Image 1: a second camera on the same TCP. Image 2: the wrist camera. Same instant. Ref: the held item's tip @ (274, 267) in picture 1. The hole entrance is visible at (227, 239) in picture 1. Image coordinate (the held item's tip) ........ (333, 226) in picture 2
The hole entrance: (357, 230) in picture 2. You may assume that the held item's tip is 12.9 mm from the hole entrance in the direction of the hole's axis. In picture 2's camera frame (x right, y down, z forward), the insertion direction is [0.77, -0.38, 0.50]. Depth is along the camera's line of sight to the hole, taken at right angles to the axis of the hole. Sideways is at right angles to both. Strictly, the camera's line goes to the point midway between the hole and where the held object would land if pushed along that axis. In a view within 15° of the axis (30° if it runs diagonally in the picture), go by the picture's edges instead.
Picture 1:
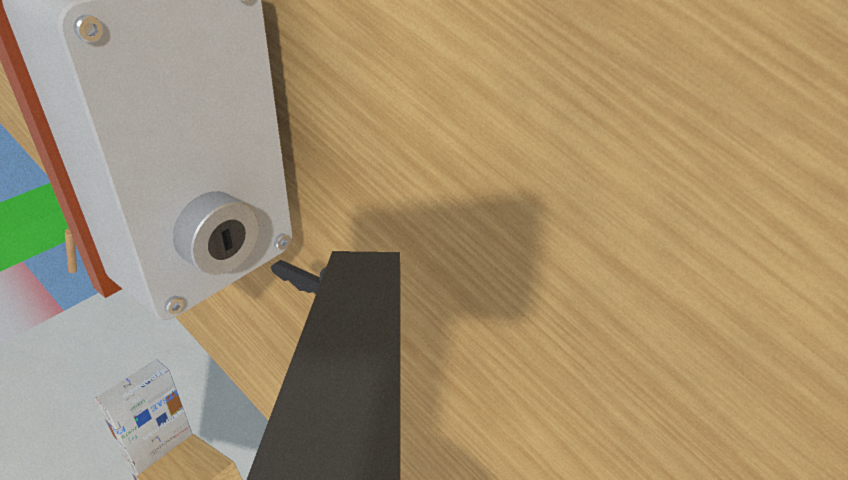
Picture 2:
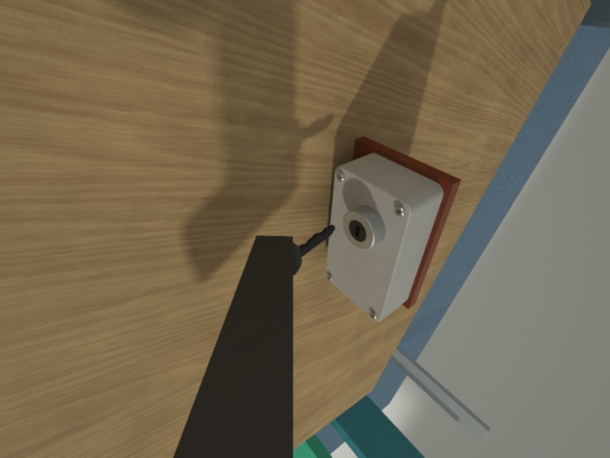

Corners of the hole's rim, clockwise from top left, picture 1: (221, 232), (228, 227), (233, 247), (225, 251)
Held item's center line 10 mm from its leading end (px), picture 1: (296, 278)
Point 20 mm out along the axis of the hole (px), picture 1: (274, 270)
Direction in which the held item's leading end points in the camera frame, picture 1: [-0.75, -0.25, 0.61]
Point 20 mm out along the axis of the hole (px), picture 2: (328, 246)
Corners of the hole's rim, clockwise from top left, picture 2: (356, 224), (360, 227), (358, 237), (354, 234)
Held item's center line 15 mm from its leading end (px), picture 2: (310, 243)
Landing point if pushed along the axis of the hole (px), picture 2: (351, 217)
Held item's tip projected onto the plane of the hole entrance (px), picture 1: (244, 248)
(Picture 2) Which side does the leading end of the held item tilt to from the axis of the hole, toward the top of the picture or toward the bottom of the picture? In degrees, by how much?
8° up
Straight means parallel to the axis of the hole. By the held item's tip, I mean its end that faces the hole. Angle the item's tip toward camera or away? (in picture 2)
away
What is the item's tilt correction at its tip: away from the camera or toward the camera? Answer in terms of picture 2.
The tip needs 8° away from the camera.
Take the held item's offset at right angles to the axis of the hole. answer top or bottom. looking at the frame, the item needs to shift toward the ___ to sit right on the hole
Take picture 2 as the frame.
bottom
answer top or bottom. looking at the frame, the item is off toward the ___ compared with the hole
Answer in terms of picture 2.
top
